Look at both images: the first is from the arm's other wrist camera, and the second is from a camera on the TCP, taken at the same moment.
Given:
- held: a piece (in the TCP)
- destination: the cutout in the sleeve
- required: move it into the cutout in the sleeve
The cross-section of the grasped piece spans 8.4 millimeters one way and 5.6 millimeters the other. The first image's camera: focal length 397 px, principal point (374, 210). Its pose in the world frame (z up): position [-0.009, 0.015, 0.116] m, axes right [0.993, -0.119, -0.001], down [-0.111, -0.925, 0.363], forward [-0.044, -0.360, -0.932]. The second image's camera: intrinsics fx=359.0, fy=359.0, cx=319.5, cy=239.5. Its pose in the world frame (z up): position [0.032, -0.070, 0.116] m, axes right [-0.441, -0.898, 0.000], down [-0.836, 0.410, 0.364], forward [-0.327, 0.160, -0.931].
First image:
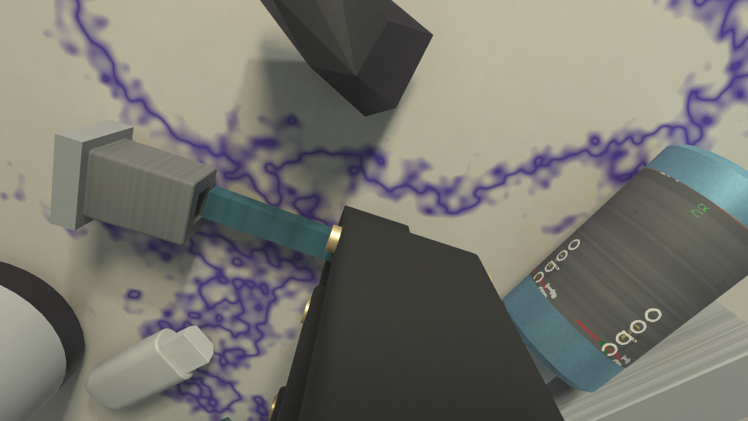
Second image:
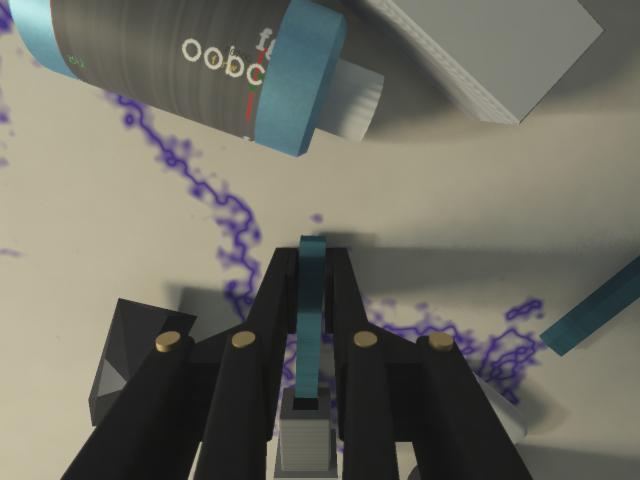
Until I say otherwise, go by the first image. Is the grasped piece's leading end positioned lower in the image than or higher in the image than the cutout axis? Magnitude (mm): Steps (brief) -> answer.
Tip at (208, 200), cutout at (200, 205)
Gap along the axis ≈ 0.4 mm
Pushed straight in, it lands at (207, 200)
Its miss has a component of 6.8 px up in the image
Scale that way ≈ 3.51 px/mm
Offset = 6.8 / 3.51 = 1.9 mm
=> 1.9 mm higher
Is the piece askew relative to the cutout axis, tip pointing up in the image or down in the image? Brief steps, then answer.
Tip at (208, 200)
30 mm back along its center line: (305, 235)
If it were straight, that would be at (307, 231)
The difference has a component of 3.9 px down in the image
At about 3.33 px/mm, that's 3.9 / 3.33 = 1.2 mm
Its back end leans asin(1.2 / 30) = 2° that way, so its tip points up in the image
=> Up
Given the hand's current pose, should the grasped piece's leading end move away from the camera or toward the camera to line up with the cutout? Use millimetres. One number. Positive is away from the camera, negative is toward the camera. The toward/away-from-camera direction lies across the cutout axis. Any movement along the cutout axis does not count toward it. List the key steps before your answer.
The first image: tip at (208, 200), cutout at (200, 205)
The second image: tip at (306, 392), cutout at (305, 402)
Let g be the gap along the axis, d the offset away from the first image's camera, and s the offset downward in the first image
s ≈ -1.9 mm
In the first image it looks 1.4 mm out along the axis: 0.96 g + 0.27 d = 1.4
In the second image it looks 0.3 mm across the axis (right is positive): 0.49 d + 0.87 s = 0.3
Solving: g = 0.3 mm, d = 4.0 mm
=> -4.0
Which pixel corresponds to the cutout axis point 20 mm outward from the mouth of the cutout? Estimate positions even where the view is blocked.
(270, 227)
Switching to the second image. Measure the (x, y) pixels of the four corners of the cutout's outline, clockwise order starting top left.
(293, 395), (318, 395), (318, 409), (292, 409)
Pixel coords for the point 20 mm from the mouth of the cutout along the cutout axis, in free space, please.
(304, 360)
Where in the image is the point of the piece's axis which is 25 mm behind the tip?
(308, 339)
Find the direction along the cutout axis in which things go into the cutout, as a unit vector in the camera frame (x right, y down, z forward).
[0.00, 0.93, 0.36]
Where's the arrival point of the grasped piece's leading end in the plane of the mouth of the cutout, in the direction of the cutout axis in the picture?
(306, 393)
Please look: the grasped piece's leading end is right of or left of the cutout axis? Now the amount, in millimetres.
0.3 mm right
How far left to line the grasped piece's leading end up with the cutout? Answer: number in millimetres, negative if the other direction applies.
0.3
